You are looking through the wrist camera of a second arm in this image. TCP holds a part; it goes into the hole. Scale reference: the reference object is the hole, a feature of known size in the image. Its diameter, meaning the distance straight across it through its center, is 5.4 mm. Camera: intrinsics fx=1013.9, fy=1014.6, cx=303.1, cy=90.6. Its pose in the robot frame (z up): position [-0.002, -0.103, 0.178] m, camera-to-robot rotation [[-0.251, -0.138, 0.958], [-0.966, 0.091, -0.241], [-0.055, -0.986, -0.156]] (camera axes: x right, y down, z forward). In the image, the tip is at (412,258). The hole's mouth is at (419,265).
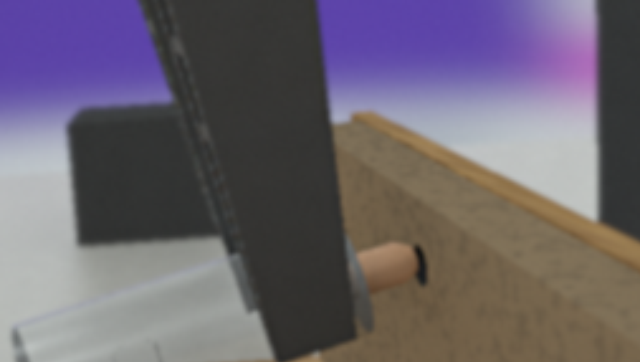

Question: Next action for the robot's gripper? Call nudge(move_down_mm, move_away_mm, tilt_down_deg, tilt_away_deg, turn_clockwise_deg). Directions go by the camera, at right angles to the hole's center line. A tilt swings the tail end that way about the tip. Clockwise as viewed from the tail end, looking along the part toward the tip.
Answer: nudge(1.0, 0.5, -10, -4, 0)
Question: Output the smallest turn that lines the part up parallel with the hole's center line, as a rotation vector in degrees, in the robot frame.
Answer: [10, 0, 0]
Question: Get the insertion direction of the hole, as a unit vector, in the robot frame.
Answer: [0.00, -1.00, 0.00]
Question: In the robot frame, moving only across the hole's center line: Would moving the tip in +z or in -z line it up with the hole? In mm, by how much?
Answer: -z, 1 mm
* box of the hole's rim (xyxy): [412, 244, 427, 287]
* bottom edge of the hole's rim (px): (423,287)
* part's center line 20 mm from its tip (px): (258,309)
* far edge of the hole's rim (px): (413,266)
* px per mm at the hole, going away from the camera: 2.7
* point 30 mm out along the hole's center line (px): (178,300)
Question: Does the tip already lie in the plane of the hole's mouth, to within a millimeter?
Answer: yes
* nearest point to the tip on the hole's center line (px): (412,266)
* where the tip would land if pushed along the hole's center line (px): (419,257)
